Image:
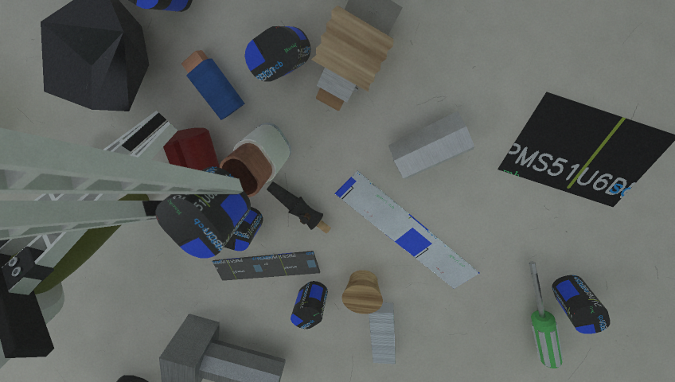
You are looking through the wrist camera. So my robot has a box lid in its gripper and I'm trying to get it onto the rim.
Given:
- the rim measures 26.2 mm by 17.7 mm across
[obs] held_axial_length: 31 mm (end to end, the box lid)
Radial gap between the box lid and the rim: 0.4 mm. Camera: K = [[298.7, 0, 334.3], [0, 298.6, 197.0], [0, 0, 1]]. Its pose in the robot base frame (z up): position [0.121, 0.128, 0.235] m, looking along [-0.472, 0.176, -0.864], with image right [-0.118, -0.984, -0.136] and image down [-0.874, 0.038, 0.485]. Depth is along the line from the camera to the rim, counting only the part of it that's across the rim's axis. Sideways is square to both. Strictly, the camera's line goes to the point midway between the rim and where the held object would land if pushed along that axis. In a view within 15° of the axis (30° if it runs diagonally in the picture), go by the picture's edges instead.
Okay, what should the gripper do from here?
It's lined up and straight, so slide it straight on.
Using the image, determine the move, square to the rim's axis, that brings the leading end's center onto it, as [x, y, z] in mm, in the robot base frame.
[0.0, 0.0, 0.0]
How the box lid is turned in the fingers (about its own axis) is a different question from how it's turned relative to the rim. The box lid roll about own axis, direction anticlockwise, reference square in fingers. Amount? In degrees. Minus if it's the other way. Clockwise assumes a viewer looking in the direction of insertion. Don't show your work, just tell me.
0.0
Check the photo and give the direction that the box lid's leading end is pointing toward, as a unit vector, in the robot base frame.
[0.00, 0.00, -1.00]
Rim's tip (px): [239, 177]
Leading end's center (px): [223, 194]
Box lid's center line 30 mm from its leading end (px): [191, 228]
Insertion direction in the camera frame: [0.14, -0.49, 0.86]
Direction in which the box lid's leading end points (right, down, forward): [0.14, -0.49, 0.86]
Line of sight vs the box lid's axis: 40.1 degrees
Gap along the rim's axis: 20.0 mm
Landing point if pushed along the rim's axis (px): [239, 177]
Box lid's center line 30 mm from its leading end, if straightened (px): [191, 228]
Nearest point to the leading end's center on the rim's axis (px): [223, 194]
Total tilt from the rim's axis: 0.3 degrees
